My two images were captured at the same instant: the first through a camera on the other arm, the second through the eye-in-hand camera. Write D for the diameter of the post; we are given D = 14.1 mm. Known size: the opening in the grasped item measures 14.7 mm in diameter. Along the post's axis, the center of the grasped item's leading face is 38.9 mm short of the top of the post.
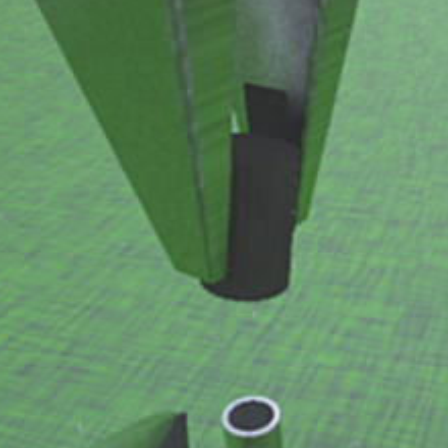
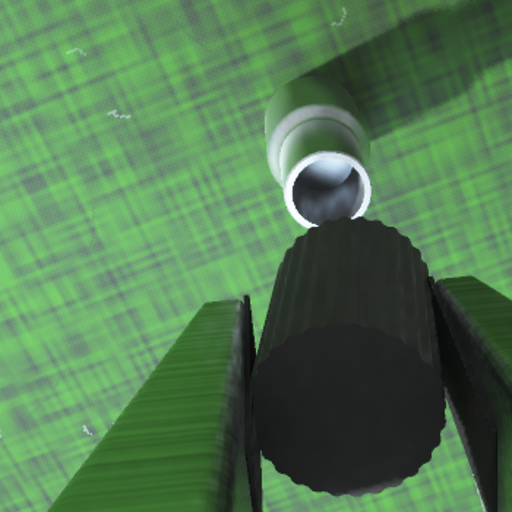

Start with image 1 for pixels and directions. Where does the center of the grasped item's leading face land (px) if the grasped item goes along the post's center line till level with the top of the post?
(261, 419)

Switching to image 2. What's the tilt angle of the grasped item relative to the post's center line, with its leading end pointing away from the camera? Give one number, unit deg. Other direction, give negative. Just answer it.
4

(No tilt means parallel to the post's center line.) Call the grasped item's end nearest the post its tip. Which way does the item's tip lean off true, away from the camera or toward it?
Away

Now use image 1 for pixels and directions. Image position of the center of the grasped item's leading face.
(244, 280)

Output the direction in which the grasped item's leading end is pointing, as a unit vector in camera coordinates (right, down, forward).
[-0.09, 0.82, 0.56]

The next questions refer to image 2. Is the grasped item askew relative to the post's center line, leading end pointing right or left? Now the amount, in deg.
right, 7°

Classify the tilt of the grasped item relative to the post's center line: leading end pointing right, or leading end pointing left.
right

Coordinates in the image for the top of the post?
(328, 193)

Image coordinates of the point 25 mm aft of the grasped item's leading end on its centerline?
(346, 400)

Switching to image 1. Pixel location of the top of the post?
(251, 415)

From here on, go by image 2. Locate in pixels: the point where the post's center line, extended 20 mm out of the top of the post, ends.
(340, 246)

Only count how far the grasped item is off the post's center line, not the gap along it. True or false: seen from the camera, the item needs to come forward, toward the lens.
False

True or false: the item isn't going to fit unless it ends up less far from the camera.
False

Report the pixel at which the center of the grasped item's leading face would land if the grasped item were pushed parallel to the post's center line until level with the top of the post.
(325, 174)

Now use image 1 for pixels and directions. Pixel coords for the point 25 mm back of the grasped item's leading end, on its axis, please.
(248, 160)

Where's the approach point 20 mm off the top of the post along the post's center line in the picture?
(242, 349)

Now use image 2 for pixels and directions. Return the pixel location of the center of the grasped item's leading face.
(353, 288)

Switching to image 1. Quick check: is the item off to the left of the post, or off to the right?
It's off to the right.

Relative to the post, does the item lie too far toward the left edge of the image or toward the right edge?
It lies too far toward the right edge.
